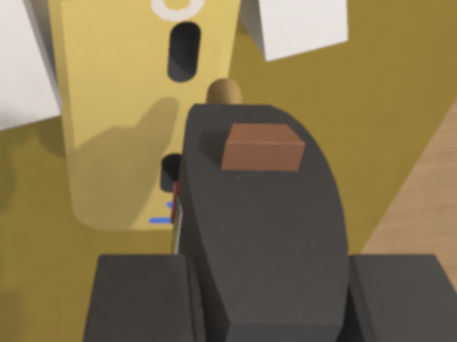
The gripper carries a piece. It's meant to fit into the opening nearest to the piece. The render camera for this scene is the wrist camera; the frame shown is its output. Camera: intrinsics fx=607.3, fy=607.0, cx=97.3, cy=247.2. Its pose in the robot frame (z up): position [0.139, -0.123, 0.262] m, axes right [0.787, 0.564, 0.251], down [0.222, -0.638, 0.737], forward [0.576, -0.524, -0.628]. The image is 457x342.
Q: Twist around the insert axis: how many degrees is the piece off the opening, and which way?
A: 2°, clockwise
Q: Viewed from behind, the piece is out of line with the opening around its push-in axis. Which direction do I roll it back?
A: Counterclockwise
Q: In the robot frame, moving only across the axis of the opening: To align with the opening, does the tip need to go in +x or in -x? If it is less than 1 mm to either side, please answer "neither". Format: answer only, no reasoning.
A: -x
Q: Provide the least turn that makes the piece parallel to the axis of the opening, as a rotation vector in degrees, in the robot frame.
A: [7, 7, 3]
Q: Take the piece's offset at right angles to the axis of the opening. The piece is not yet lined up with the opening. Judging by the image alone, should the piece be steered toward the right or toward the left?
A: Toward the left
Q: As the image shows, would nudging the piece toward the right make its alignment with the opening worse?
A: Yes
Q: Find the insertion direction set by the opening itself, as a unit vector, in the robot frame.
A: [0.15, 0.22, -0.96]
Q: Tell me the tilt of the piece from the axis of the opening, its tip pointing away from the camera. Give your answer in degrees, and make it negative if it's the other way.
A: +10
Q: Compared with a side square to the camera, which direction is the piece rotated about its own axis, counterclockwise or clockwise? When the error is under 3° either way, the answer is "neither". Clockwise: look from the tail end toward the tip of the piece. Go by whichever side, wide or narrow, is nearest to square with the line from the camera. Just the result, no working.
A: clockwise
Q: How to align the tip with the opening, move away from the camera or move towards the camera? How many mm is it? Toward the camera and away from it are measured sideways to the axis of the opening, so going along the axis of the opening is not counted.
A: towards, 2.4 mm
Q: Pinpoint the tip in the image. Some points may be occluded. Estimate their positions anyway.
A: (219, 111)
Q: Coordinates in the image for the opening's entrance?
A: (183, 53)
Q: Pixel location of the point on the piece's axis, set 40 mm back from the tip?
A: (264, 321)
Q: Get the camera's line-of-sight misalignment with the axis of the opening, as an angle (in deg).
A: 38°
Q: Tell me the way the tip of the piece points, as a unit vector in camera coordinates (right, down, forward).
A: [0.03, -0.70, 0.71]
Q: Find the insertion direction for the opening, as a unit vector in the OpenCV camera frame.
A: [0.00, -0.82, 0.58]
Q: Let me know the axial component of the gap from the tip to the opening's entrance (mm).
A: 12.0 mm
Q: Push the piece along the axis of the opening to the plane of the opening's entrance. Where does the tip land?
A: (210, 60)
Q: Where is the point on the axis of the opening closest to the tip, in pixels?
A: (190, 104)
